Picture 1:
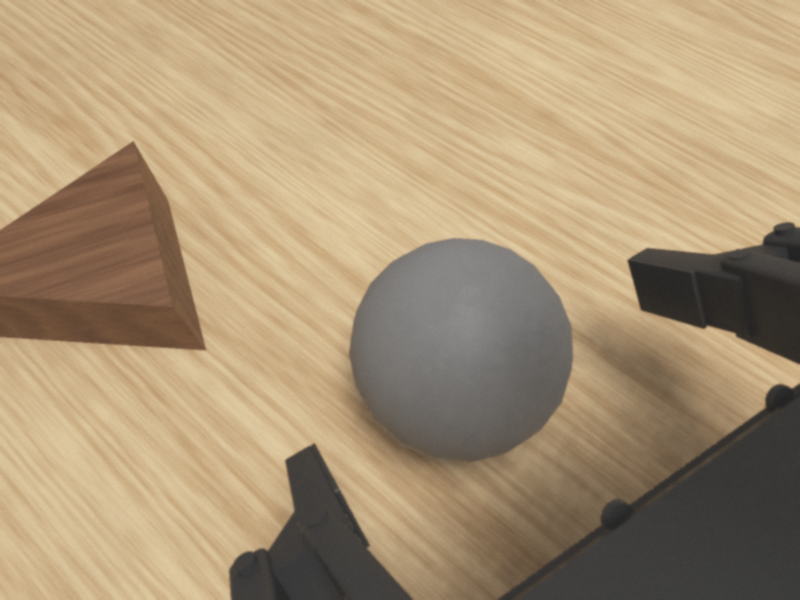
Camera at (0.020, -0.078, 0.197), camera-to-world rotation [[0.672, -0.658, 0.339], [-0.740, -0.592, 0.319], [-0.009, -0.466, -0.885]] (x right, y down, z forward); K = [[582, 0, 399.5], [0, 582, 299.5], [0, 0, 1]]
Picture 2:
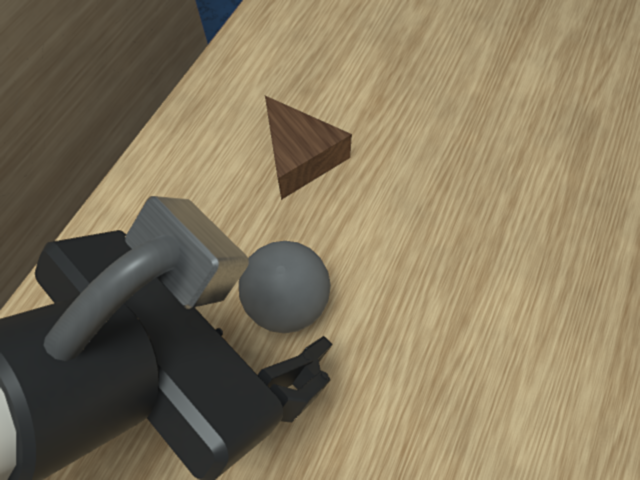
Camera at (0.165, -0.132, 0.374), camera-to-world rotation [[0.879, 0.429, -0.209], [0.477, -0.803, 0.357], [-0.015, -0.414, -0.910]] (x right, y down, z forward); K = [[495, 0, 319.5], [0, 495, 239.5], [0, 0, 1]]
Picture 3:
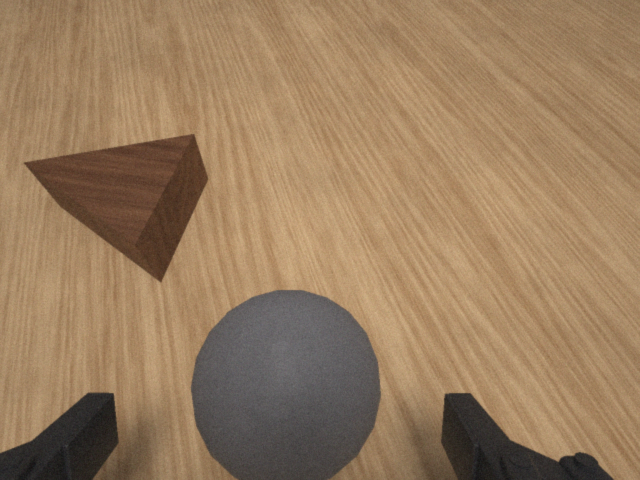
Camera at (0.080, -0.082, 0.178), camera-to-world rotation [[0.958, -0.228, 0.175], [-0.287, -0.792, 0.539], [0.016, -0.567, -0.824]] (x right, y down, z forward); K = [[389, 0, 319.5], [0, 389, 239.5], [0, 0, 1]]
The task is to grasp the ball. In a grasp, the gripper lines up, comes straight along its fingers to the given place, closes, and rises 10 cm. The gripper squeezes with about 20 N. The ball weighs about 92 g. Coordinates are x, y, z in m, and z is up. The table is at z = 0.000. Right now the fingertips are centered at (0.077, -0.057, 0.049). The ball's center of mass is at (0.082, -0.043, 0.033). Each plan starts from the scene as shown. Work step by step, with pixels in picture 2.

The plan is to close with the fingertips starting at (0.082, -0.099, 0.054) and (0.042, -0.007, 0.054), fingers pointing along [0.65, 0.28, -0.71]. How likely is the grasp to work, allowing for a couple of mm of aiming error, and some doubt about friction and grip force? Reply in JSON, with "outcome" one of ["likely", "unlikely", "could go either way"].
Open fingertips: (238, 347) and (259, 210)
Their height above the table: 0.054 m
Way in: clear.
The fingers overlap it by 0.002 m from their tips.
They meet a corner or a slope.
That's too steep for friction to hold.
Answer: {"outcome": "unlikely"}

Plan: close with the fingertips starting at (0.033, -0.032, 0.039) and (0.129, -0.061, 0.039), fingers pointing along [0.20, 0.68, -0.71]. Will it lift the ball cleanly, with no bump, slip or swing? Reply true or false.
Open fingertips: (234, 241) and (330, 335)
Their height above the table: 0.039 m
Way in: clear.
The fingers overlap it by 0.027 m from their tips.
Width at the pads: 0.064 m
Once gripped, the pads press on it about 15° from head-on.
Weight: about 92 g
Center of mass: (284, 286)
The pads can hold that.
Answer: true
